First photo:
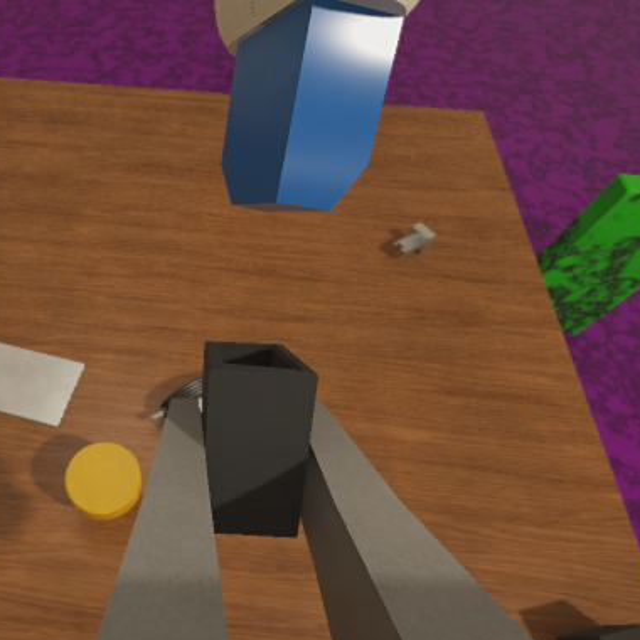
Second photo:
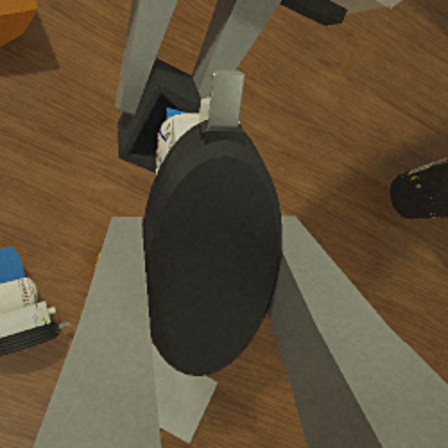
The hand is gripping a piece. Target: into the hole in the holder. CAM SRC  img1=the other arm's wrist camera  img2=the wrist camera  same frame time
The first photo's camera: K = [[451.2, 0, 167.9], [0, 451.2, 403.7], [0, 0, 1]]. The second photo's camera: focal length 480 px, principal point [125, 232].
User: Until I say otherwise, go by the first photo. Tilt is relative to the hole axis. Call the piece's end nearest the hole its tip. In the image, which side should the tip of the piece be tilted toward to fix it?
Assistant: Right
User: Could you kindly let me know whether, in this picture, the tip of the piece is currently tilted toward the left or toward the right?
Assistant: The tip is tilted toward the left.
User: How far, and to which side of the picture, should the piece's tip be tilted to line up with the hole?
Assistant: 5.6° to the right
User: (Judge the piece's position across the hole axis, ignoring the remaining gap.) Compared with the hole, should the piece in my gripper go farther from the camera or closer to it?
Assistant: It should go farther from the camera.
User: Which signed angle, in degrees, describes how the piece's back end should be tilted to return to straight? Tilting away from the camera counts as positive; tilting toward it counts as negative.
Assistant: +1.9°
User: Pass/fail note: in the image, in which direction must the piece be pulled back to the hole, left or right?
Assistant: Left
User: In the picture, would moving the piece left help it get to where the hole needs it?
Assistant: Yes
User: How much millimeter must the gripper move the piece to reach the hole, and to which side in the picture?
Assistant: 1.7 mm to the left
